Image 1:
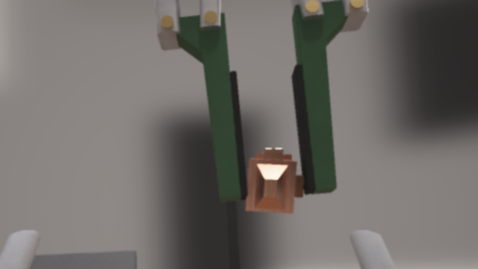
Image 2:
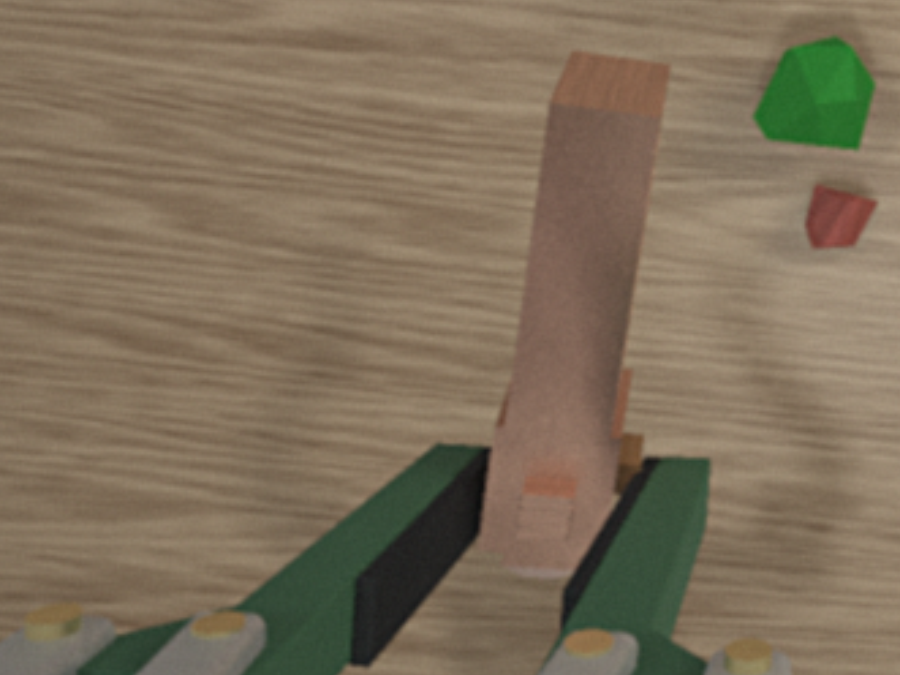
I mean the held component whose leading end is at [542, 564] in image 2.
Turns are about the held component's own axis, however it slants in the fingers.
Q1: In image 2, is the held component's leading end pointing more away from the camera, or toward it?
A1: Away

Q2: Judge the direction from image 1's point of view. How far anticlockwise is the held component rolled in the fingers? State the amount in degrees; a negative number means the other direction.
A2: -8

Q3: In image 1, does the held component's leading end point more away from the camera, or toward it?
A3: Toward
